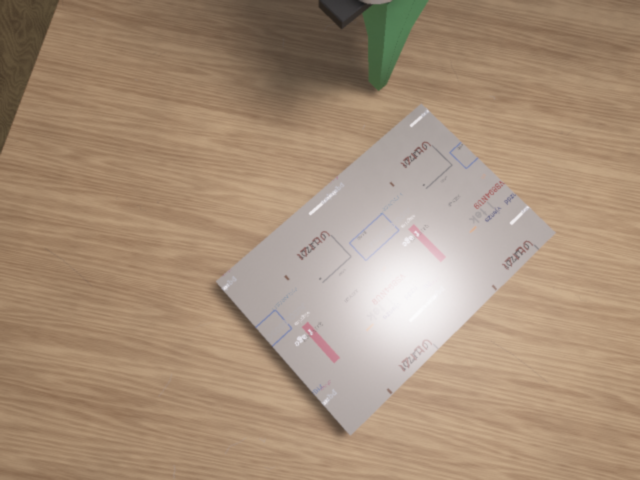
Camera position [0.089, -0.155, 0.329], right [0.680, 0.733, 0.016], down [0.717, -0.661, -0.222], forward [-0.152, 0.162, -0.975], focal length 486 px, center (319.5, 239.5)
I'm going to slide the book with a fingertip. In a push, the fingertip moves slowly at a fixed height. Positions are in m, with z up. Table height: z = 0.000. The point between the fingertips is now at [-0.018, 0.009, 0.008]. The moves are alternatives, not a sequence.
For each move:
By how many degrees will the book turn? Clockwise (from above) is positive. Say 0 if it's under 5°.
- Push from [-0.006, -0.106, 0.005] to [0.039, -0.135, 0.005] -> -15
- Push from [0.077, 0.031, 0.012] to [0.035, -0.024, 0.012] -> -19
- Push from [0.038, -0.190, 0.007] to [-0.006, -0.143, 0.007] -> 17
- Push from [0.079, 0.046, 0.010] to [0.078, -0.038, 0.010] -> 0
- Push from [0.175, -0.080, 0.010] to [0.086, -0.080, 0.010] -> 0
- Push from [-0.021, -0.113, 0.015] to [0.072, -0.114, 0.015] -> -21
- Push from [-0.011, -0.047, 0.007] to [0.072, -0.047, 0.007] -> 19
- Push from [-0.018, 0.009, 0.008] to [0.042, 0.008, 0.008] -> 12
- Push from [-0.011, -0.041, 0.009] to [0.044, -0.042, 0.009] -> 10
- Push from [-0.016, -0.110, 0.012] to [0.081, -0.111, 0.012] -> -24
